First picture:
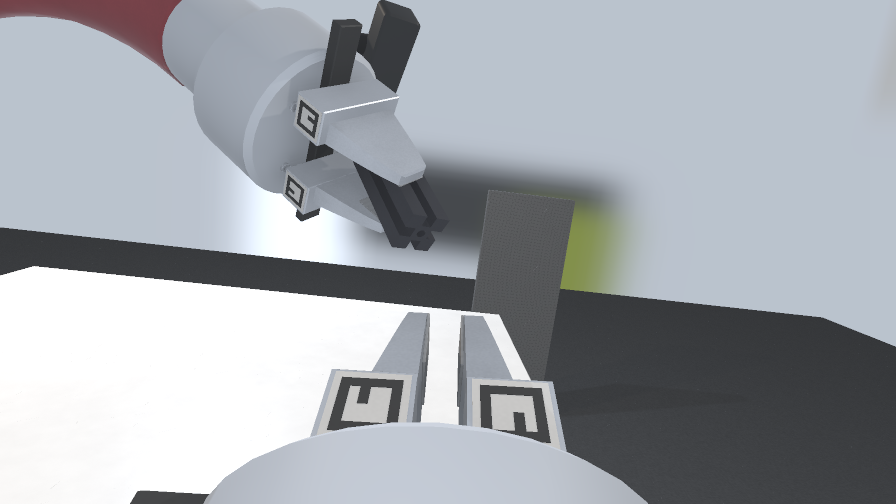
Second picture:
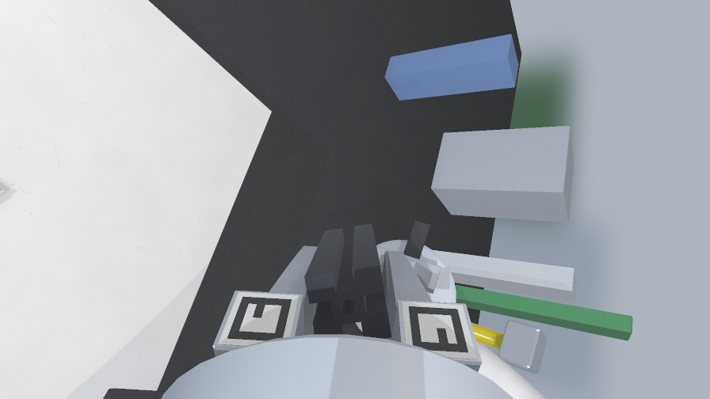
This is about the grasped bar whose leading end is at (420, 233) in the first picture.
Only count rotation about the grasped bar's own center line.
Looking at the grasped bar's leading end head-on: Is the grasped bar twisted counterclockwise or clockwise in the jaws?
Clockwise

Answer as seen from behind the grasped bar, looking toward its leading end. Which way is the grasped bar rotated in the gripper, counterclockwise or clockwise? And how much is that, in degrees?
Counterclockwise, 13°

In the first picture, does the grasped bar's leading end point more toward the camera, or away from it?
Toward

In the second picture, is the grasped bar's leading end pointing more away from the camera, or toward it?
Away

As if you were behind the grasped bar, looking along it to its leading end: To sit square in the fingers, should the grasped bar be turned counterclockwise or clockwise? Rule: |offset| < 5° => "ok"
Clockwise
